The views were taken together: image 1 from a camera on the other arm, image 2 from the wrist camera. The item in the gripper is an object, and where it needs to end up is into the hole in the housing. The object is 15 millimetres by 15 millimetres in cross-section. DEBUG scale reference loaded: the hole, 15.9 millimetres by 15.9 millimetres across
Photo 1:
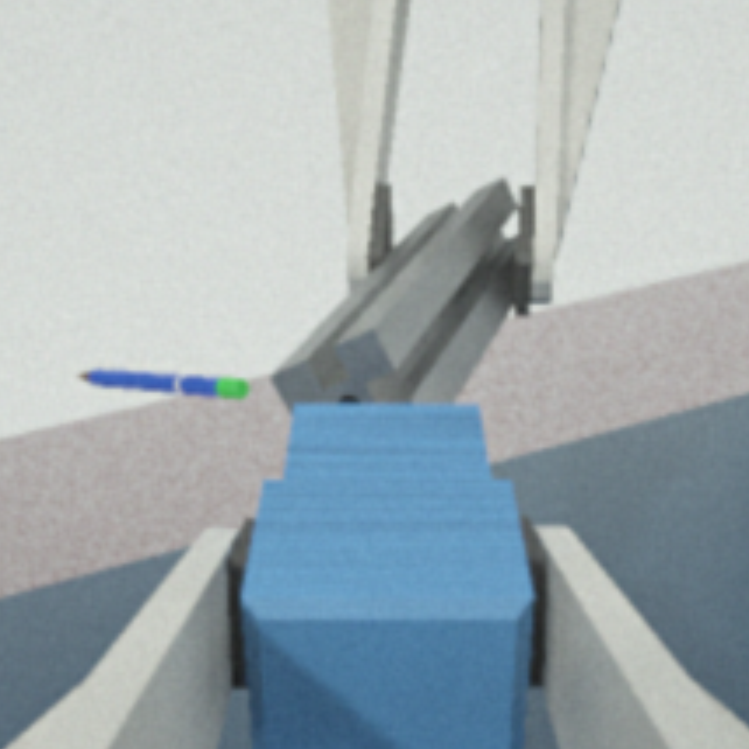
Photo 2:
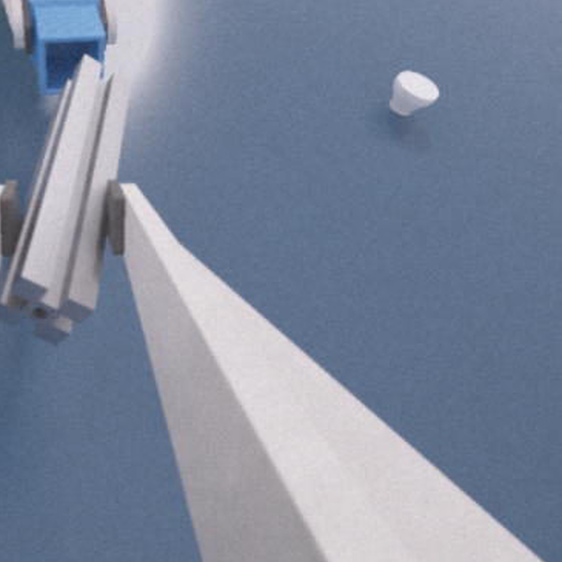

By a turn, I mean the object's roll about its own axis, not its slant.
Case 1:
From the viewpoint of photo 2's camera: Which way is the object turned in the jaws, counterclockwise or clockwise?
clockwise
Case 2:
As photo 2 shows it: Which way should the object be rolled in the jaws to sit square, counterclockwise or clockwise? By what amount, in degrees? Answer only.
counterclockwise, 29 degrees
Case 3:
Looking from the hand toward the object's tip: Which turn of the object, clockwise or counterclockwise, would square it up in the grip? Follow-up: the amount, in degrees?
counterclockwise, 29 degrees
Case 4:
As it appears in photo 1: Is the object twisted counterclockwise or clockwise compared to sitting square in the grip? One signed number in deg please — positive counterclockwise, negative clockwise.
29
